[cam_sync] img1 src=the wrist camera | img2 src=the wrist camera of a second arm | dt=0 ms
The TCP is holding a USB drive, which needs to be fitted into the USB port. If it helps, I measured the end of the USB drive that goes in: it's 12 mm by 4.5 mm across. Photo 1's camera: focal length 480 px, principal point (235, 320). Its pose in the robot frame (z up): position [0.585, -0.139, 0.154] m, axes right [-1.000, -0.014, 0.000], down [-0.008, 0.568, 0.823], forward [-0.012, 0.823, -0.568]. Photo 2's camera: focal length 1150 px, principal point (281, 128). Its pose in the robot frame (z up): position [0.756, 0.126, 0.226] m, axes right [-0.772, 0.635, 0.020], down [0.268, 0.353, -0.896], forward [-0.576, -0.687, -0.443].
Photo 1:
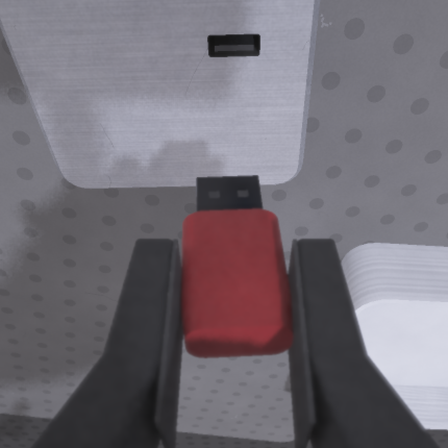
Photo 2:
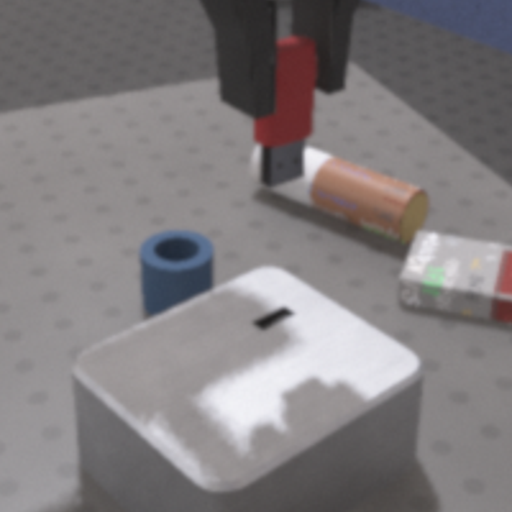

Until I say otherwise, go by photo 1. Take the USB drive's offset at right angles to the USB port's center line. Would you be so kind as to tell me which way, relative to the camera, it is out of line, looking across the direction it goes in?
Away from the camera

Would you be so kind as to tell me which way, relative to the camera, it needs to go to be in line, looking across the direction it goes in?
Toward the camera

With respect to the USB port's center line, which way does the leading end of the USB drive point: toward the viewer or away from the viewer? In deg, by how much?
3° away

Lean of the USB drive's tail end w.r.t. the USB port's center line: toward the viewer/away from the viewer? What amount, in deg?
3° toward
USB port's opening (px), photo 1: (234, 45)
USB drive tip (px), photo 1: (227, 185)
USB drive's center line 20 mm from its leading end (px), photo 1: (232, 258)
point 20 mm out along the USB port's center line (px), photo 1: (233, 91)
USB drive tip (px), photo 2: (282, 180)
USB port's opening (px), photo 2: (273, 318)
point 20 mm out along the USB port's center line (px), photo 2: (274, 258)
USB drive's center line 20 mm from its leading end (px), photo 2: (284, 109)
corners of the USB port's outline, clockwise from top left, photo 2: (250, 322), (284, 305), (296, 313), (262, 331)
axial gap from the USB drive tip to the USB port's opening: 4.68 cm
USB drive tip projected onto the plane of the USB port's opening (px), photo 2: (278, 325)
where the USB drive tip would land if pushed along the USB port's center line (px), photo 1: (229, 61)

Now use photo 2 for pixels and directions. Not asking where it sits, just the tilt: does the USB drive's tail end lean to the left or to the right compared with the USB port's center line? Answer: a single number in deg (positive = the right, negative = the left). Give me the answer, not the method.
0
